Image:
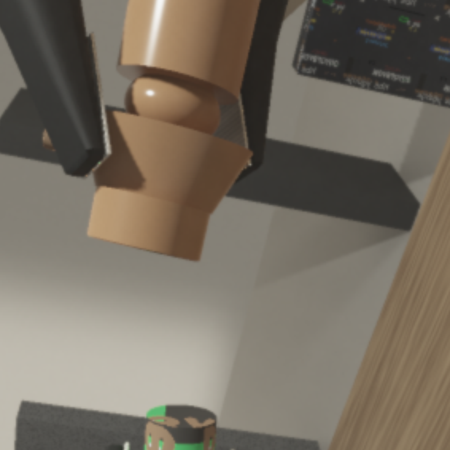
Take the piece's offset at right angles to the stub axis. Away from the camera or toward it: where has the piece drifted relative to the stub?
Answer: Away from it
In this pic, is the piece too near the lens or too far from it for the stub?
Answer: Too far
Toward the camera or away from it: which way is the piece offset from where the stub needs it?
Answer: Away
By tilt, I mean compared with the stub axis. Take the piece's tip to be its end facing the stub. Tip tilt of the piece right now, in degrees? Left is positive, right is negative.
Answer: +9.4°
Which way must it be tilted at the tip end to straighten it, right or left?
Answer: right
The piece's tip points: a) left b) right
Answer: a
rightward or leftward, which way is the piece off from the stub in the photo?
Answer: leftward
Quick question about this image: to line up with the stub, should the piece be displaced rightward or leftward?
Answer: It should be displaced rightward.
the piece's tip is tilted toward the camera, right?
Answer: yes
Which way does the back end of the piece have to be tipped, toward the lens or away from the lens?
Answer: Toward the lens
